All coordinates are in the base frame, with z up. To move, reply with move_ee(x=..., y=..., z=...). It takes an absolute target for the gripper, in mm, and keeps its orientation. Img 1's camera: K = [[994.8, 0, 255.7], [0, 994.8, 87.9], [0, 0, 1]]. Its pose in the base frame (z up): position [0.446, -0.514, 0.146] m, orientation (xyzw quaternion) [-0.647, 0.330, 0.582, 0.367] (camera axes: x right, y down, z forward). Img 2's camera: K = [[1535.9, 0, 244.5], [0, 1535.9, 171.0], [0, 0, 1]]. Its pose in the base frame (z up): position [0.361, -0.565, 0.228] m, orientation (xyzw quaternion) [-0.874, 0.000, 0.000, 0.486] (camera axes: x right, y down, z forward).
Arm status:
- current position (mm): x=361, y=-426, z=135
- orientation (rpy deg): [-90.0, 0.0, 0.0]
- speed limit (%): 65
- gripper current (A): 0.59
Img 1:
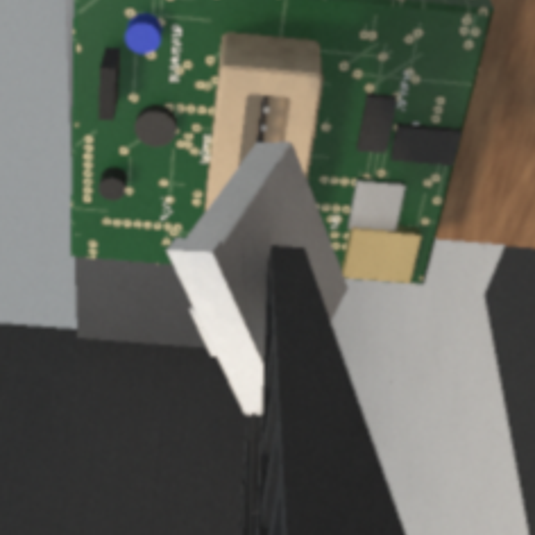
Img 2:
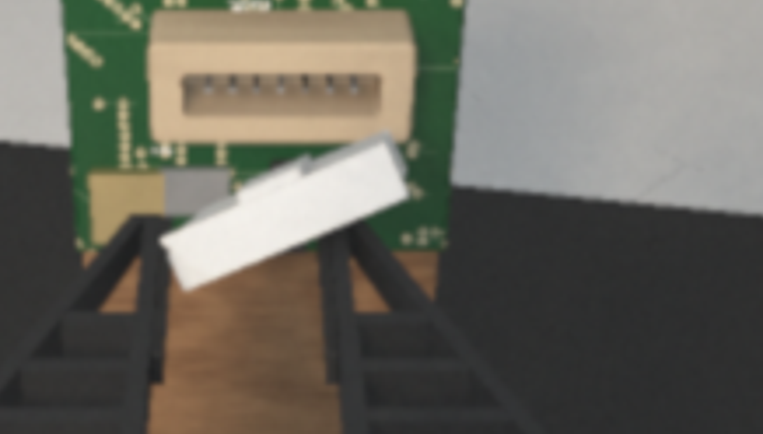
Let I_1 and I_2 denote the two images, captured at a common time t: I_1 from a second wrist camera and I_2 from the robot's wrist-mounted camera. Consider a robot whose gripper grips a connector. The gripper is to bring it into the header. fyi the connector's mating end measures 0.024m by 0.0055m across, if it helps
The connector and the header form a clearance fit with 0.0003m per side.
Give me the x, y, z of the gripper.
x=361, y=-426, z=135
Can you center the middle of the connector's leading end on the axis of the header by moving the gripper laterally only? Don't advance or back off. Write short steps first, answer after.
Now at x=361, y=-426, z=135
Move by x=-2, y=0, z=5
x: 361 - 2 = 359
y: -426 + 0 = -426
z: 135 + 5 = 140
Final answer: move_ee(x=359, y=-426, z=140)
